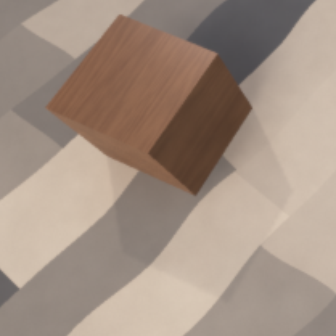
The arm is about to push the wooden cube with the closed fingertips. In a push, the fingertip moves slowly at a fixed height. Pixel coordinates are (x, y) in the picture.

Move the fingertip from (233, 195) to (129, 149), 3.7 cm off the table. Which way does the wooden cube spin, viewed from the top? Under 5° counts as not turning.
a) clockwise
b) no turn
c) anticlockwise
a
